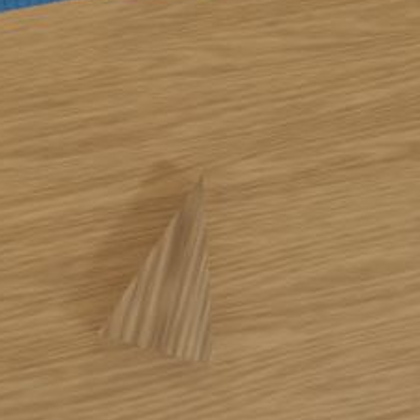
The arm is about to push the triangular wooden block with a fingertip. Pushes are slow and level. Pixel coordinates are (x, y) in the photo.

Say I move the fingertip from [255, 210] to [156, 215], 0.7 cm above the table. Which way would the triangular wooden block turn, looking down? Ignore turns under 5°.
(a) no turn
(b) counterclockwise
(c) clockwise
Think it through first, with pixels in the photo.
In the photo, it goes mostly left.
The center of mass is at [170, 291].
The push's line passes above the center of mass.
Pushing left, above the center of mass, turns it counterclockwise.
Answer: b
